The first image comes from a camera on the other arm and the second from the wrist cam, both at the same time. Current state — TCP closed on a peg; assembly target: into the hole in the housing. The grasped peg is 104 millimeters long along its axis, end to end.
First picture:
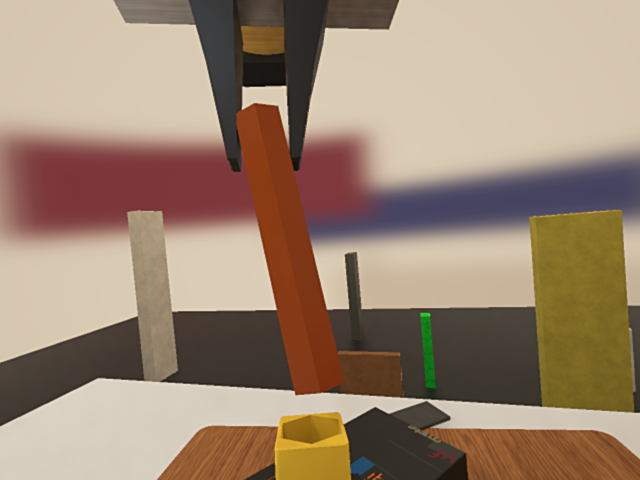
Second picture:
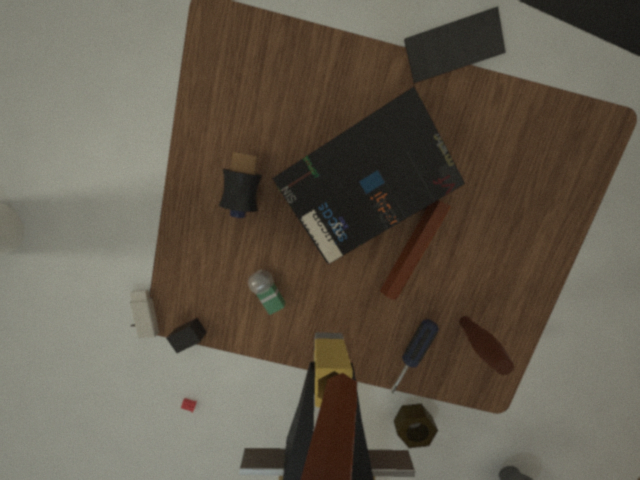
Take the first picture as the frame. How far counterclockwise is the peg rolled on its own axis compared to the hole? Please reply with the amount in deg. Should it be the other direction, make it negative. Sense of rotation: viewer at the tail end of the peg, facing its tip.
0.2
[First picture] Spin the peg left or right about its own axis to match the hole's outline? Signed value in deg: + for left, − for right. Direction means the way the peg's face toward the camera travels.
0.2
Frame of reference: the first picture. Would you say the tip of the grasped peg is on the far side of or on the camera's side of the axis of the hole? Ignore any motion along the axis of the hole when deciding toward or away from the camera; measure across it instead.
Far side
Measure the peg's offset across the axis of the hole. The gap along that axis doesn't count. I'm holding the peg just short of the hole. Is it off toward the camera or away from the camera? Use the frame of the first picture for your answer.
It's off away from the camera.
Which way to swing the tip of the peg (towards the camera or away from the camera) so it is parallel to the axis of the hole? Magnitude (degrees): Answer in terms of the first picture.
0.8° away
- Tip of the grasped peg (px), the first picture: [319, 384]
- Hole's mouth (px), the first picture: [310, 428]
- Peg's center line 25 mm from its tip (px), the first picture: [303, 314]
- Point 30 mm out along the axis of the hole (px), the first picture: [306, 334]
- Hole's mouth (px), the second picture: [333, 388]
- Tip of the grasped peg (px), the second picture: [342, 389]
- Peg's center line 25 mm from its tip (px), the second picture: [338, 414]
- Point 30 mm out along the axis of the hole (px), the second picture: [337, 418]
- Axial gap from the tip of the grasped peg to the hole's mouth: 12 mm
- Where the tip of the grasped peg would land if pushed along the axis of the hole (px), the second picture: [340, 379]
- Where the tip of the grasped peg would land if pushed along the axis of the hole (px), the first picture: [321, 420]
